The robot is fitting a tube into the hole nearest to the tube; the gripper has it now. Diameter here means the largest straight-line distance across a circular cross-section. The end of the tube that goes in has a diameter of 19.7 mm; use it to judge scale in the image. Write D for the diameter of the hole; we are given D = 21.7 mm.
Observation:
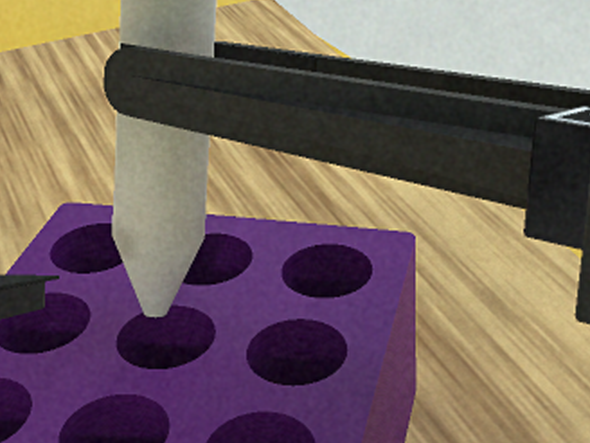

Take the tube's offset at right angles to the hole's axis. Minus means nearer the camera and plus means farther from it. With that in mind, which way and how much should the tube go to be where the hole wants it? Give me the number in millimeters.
-2.6 mm
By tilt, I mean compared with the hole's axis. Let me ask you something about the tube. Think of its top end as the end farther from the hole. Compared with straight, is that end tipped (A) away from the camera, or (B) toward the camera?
A
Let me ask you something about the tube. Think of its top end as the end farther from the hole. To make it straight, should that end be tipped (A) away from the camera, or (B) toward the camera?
B
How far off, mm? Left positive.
1.6 mm
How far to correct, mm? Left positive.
-1.6 mm
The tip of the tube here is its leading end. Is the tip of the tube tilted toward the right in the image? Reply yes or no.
no
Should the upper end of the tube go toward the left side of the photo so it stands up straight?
Yes
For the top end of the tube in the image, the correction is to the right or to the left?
left
